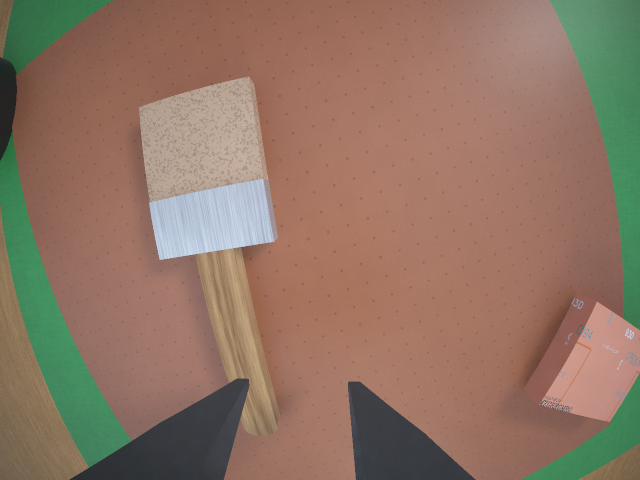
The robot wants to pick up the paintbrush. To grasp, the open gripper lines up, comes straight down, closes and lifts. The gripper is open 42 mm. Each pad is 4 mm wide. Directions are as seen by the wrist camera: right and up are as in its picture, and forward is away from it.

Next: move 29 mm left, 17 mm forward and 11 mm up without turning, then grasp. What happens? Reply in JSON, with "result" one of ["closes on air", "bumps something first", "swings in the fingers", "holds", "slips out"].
{"result": "holds"}
